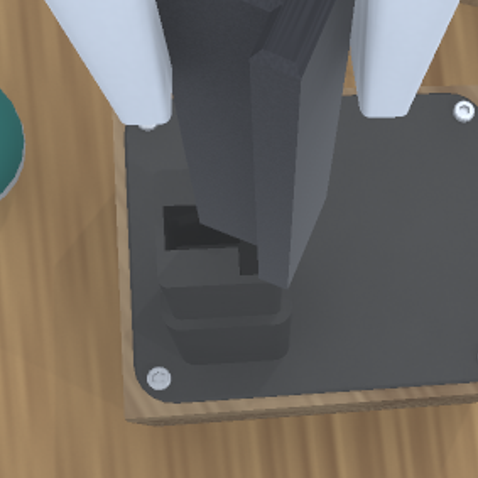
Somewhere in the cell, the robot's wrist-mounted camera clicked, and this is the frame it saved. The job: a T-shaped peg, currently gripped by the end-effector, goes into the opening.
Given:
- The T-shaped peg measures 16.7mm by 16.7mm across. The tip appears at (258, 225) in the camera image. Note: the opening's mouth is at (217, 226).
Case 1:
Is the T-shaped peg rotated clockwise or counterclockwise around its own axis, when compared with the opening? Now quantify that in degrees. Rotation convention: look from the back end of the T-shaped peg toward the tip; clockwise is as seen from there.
26° clockwise

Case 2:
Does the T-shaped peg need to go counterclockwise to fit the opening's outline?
Yes
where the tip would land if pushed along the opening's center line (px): (258, 238)
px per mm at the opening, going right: 6.1
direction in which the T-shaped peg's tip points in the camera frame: [-0.16, 0.19, 0.97]
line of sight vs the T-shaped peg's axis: 18°
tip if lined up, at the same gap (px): (215, 212)
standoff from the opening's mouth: 7.2 mm
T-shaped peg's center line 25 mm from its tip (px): (256, 169)

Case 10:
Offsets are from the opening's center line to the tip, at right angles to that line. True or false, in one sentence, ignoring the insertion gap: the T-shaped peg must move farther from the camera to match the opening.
True, it must move farther from the camera.

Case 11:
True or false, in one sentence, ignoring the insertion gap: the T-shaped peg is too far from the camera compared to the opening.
False, it is not too far from the camera.
